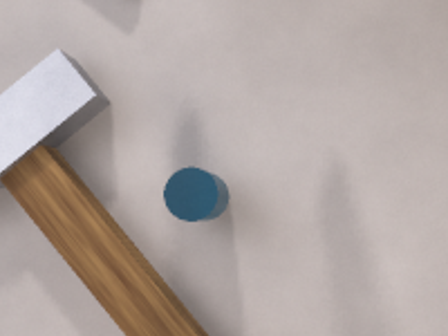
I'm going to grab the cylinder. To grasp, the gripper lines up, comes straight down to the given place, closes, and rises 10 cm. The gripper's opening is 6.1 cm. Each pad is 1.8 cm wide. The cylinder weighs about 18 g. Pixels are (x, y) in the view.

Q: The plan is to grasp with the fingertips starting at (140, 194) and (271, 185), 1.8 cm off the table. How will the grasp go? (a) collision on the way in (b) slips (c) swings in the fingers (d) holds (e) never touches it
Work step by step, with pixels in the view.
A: Way in: clear.
The fingers overlap it by 2.7 cm from their tips.
Width at the pads: 2.3 cm
Once gripped, the pads press on it head-on.
Weight: about 18 g
Center of mass: (198, 195), 0.3 cm horizontally from the middle of where it's gripped
The pads can hold that.
Answer: d
